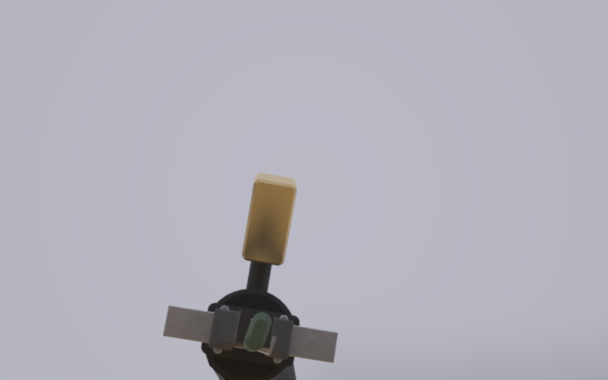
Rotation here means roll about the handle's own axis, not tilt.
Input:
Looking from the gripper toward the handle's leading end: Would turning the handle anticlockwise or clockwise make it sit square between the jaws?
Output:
clockwise
